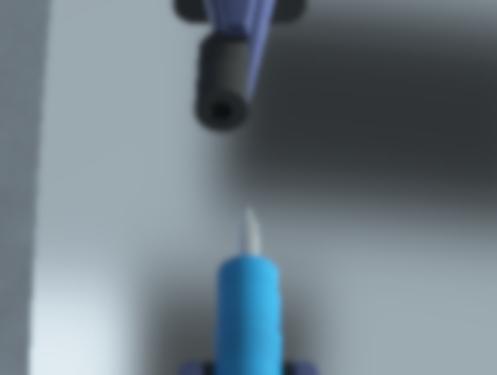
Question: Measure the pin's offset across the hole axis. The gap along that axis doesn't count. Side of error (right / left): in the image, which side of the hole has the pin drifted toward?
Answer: Right

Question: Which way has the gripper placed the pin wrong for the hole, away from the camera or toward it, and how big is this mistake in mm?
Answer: Away from the camera, 5 mm.
